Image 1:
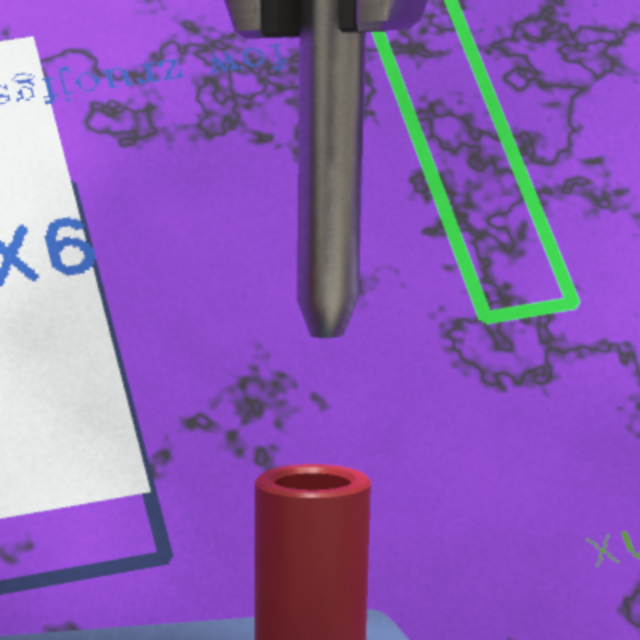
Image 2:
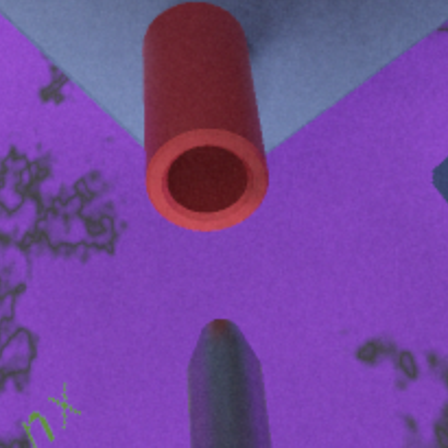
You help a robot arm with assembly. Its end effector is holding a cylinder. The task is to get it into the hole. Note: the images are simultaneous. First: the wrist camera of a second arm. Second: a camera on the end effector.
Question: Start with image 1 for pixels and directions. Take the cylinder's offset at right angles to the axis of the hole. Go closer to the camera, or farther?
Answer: Closer.

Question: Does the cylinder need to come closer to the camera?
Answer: Yes.
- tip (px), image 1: (326, 335)
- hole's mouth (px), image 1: (312, 478)
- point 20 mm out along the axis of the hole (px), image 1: (315, 296)
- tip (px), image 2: (220, 334)
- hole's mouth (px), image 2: (207, 183)
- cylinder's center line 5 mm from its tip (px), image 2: (225, 383)
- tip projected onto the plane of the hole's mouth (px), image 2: (208, 209)
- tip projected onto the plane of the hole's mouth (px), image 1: (324, 471)
